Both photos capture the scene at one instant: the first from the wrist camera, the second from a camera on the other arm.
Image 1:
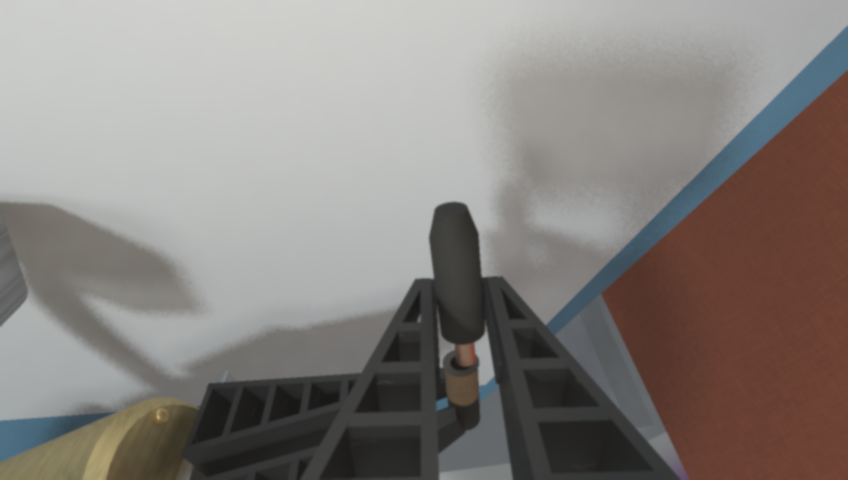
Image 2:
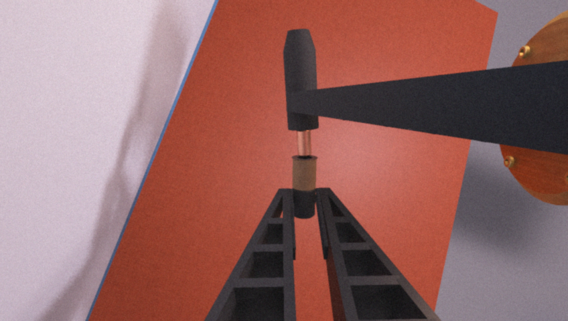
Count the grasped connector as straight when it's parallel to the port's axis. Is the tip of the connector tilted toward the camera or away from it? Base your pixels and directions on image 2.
away
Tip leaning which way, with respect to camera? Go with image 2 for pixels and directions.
Away from the camera.
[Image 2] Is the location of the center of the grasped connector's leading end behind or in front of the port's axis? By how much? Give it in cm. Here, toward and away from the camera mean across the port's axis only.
0.15 cm behind
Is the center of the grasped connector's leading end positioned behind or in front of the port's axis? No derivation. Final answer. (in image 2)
Behind
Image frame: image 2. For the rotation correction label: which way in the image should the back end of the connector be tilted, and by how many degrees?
Right, 4°
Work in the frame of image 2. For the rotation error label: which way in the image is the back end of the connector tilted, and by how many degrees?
Left, 4°
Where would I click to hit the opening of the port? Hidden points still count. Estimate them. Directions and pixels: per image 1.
[460, 362]
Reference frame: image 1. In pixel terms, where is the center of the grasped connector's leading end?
[466, 361]
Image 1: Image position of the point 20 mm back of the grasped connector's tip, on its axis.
[460, 302]
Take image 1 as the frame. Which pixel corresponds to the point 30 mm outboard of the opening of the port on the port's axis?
[454, 275]
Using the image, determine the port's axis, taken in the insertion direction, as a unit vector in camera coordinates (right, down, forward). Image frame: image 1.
[0.09, 0.84, 0.54]
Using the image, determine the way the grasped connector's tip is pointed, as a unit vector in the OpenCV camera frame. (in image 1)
[0.12, 0.87, 0.48]
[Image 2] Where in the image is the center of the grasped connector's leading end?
[304, 155]
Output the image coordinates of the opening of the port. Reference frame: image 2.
[304, 157]
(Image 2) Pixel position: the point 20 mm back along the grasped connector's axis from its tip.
[302, 104]
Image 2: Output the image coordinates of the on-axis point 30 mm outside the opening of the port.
[306, 78]
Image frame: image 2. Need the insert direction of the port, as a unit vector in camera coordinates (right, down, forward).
[-0.01, 0.97, 0.23]
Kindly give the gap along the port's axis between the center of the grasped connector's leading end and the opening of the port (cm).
0.03
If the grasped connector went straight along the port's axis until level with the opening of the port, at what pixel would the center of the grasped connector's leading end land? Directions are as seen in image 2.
[304, 156]
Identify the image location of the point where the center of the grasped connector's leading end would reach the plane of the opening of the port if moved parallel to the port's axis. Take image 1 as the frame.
[466, 362]
